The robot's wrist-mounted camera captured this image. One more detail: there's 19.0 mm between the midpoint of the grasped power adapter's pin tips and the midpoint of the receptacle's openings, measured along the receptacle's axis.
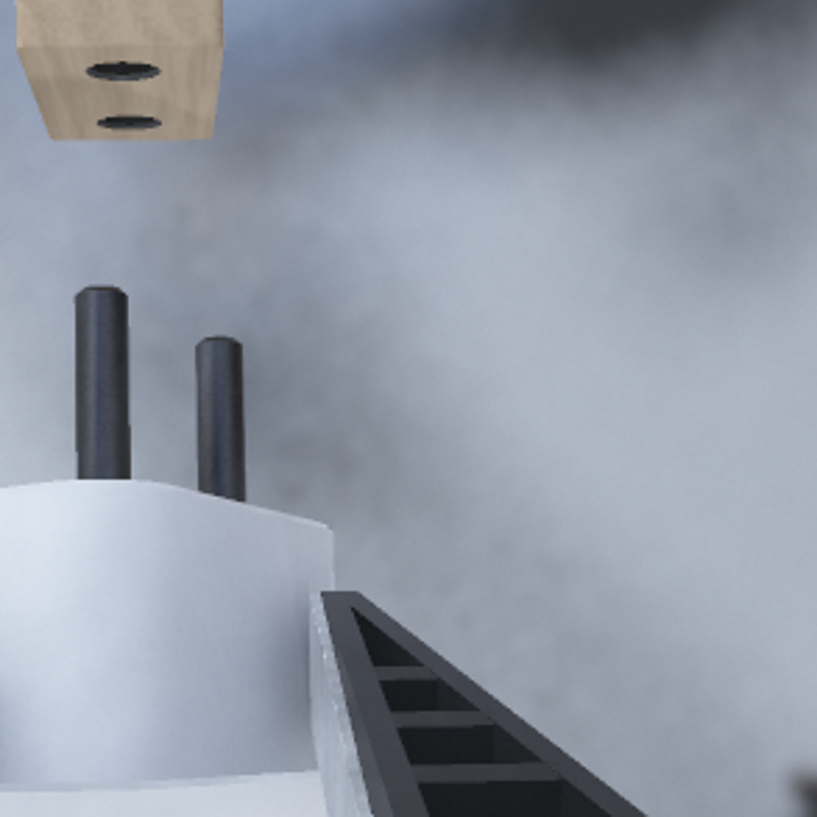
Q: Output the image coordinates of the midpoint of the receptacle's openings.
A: (126, 99)
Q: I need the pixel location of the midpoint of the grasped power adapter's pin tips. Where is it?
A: (163, 317)
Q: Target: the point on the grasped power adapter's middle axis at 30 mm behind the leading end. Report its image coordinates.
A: (169, 668)
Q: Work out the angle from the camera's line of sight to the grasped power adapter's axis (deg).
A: 74.4 deg
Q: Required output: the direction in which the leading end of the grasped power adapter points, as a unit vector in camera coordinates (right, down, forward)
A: [-0.02, -0.99, 0.13]
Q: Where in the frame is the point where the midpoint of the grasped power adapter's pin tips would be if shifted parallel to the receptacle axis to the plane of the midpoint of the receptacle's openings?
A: (160, 92)
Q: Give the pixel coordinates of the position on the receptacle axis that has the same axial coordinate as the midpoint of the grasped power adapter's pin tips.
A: (129, 320)
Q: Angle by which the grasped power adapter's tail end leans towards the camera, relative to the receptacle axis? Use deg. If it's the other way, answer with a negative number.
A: 10.4
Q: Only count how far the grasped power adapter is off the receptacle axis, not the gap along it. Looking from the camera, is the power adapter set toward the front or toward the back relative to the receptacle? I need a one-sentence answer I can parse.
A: It is set toward the front.
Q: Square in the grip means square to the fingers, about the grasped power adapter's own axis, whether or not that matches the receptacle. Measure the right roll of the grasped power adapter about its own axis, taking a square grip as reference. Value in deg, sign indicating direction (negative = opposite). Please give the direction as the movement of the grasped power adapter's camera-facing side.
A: -31.4
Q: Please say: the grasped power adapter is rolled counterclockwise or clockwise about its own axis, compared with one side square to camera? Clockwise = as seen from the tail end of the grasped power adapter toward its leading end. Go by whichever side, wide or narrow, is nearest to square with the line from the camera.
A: counterclockwise
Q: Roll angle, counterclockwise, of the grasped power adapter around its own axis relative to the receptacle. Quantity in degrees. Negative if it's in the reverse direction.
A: 31.4
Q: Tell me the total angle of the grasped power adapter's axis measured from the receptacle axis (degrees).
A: 10.4 deg
